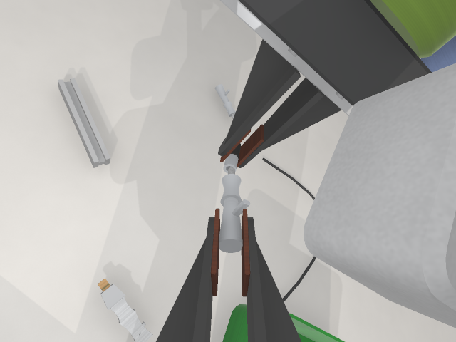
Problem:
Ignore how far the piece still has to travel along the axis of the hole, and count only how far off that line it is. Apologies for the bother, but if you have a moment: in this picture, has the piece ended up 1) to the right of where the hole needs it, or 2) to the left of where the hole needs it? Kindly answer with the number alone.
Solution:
1

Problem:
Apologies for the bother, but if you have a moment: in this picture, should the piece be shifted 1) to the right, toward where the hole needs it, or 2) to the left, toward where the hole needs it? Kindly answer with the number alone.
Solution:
2

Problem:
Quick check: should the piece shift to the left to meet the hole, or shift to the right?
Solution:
It should shift to the left.

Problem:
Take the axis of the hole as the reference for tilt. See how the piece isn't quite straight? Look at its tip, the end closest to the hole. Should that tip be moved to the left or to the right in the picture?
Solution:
Right

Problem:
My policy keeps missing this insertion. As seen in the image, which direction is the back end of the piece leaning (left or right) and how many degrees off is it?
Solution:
Right, 7.8 degrees

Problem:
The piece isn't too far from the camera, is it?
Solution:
No, it isn't.
